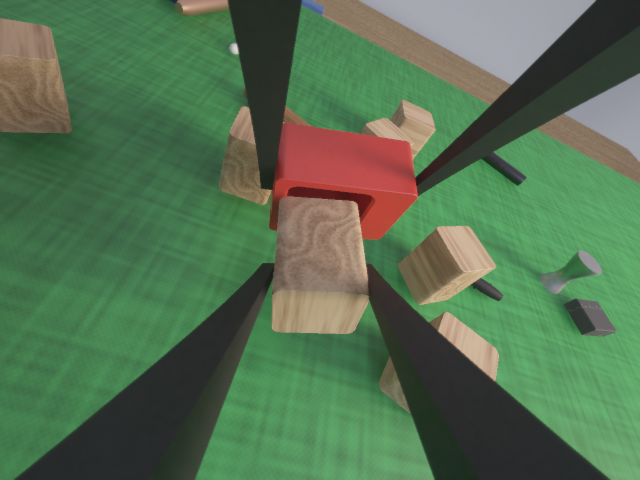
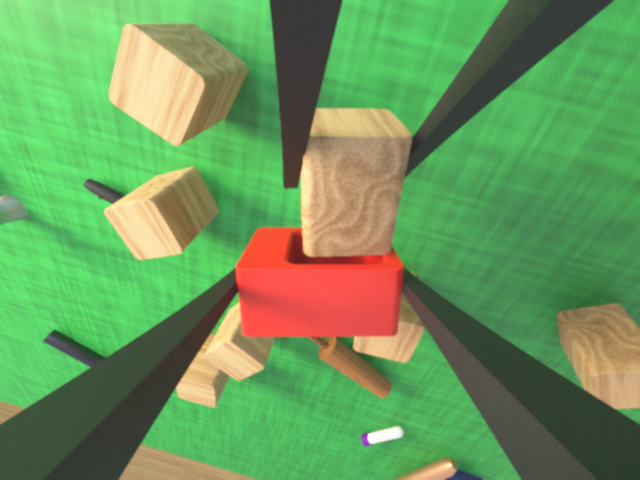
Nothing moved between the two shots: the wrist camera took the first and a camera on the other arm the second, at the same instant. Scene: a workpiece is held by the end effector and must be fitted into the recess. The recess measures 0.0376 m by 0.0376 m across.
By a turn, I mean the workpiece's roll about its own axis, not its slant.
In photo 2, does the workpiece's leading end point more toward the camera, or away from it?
Away
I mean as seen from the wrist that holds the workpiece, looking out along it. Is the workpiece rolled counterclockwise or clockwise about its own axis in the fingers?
Clockwise
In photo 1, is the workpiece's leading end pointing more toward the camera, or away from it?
Away
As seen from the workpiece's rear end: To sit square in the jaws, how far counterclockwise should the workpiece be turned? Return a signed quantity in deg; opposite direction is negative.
6
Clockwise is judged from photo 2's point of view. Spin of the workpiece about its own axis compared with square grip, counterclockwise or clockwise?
Clockwise
